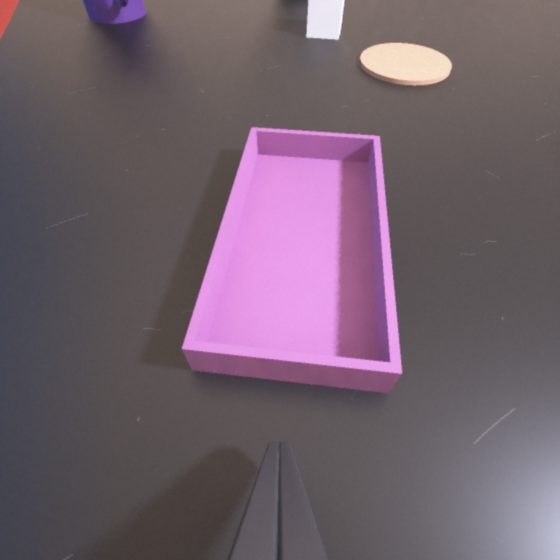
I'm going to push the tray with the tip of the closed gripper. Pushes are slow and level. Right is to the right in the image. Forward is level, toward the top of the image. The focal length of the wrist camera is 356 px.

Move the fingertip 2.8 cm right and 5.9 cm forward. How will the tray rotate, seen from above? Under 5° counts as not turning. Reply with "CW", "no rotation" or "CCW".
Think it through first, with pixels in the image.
The push goes from [279, 452] to [341, 309].
In the image, it goes mostly up.
The center of mass is at [303, 235]. Projected to the push's height, it's at [304, 225].
The push's line passes right of the center of mass.
Pushing up, right of the center of mass, turns it counterclockwise.
Answer: CCW

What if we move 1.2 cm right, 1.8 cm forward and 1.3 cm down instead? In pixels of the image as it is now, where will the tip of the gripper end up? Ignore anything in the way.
[309, 412]
